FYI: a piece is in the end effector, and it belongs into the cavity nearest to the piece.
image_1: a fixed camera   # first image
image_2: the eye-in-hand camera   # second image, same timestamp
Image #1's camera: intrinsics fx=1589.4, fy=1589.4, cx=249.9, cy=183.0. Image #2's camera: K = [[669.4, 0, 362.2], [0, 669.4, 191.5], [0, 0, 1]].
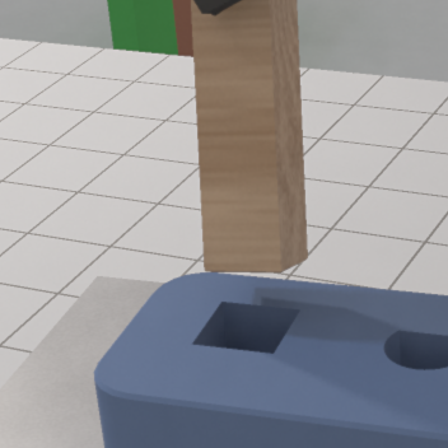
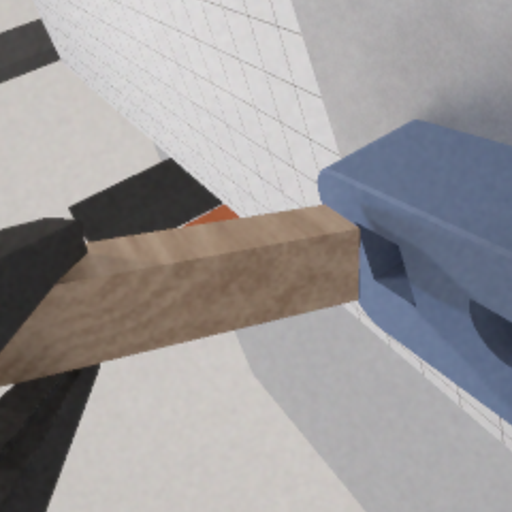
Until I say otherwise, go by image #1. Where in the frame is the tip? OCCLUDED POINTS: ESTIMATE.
(256, 266)
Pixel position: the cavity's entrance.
(246, 326)
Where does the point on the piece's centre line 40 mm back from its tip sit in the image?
(246, 49)
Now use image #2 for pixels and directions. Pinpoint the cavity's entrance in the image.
(385, 263)
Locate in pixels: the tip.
(342, 250)
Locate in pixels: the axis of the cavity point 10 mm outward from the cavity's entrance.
(347, 288)
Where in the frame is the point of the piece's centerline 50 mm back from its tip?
(72, 304)
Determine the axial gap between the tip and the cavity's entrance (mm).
8.1 mm
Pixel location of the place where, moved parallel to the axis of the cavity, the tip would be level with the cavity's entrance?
(374, 230)
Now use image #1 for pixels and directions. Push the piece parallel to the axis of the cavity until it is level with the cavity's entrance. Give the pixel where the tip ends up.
(260, 304)
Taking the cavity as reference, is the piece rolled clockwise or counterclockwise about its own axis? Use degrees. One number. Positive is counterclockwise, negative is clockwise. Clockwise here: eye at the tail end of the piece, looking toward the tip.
0
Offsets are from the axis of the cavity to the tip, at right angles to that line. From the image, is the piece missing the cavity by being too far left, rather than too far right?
No
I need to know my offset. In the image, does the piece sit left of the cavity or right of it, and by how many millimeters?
Right of it, 2.9 mm
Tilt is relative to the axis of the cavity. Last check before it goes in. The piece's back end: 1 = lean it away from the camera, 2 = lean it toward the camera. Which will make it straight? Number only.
2
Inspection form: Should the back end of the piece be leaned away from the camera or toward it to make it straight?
The back end should be leaned 19° toward the camera.
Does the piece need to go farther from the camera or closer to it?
Closer to the camera, by 7.8 mm.
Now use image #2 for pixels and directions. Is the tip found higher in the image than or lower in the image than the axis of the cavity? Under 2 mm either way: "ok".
Higher
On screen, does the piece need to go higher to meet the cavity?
No
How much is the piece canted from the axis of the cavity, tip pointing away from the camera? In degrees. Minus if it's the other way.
7
